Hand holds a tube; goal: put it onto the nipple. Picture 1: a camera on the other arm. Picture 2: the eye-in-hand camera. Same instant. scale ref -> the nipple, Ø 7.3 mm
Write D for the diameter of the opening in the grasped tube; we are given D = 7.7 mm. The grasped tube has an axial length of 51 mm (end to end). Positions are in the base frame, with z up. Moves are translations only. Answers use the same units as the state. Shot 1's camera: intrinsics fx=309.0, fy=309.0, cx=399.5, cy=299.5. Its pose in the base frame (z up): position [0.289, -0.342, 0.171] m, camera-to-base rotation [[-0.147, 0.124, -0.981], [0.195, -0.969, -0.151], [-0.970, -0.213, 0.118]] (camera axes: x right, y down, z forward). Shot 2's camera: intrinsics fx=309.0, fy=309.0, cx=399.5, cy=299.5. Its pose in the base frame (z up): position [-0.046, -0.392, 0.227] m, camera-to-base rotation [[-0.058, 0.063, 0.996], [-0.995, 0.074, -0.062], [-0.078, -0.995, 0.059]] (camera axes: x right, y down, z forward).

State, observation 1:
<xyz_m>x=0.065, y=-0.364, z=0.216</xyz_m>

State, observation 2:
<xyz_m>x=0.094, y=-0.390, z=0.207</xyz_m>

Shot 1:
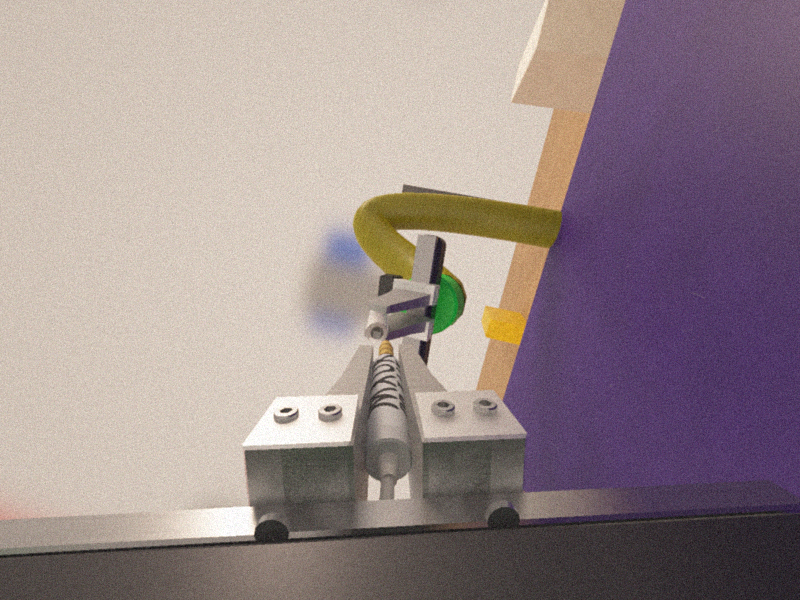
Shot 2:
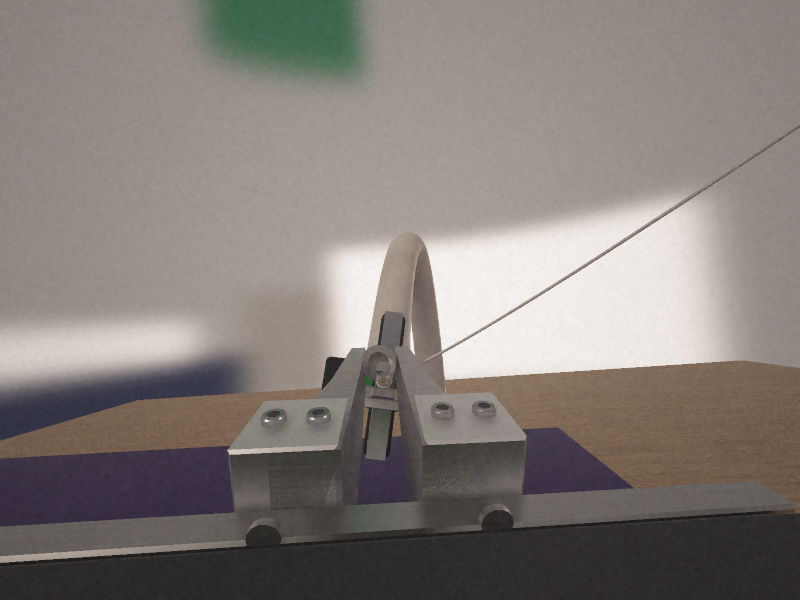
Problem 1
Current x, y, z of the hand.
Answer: x=0.094, y=-0.390, z=0.207
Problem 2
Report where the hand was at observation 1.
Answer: x=0.065, y=-0.364, z=0.216
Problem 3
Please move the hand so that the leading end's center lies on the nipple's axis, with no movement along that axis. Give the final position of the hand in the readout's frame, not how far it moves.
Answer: x=0.093, y=-0.390, z=0.202
